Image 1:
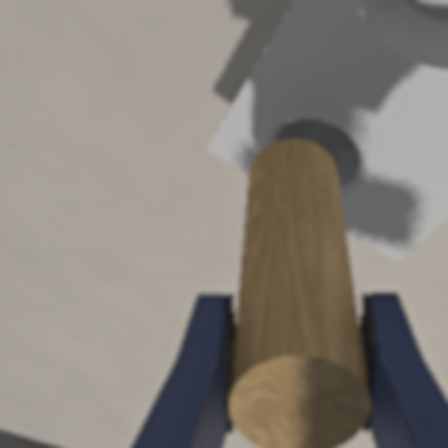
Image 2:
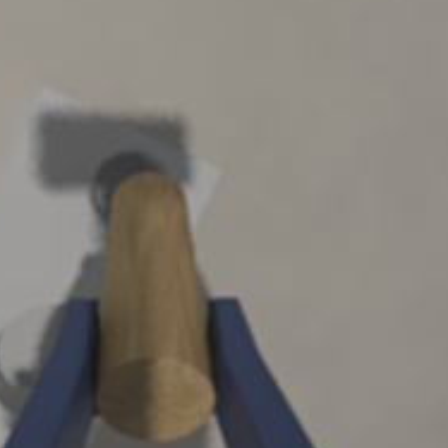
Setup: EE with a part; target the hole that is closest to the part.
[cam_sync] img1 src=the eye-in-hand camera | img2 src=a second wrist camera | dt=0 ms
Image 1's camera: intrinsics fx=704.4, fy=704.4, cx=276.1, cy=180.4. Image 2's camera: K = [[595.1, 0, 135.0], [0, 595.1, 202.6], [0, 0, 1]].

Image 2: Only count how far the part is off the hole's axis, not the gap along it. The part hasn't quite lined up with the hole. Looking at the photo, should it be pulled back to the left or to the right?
It should be pulled back to the left.
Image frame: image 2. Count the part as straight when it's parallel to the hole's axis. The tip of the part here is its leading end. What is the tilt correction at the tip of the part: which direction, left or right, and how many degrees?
Left, 16.8°
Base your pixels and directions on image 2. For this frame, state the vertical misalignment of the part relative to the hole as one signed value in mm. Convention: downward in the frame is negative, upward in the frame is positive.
-3 mm
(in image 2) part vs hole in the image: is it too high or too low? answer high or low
low
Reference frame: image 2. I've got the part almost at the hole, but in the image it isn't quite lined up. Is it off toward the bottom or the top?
bottom
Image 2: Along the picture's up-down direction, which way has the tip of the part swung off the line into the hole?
Upward
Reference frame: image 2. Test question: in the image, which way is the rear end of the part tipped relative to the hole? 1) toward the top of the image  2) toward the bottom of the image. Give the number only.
2
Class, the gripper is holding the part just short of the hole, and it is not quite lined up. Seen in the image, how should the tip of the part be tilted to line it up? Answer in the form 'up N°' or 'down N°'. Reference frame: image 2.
down 14.8°
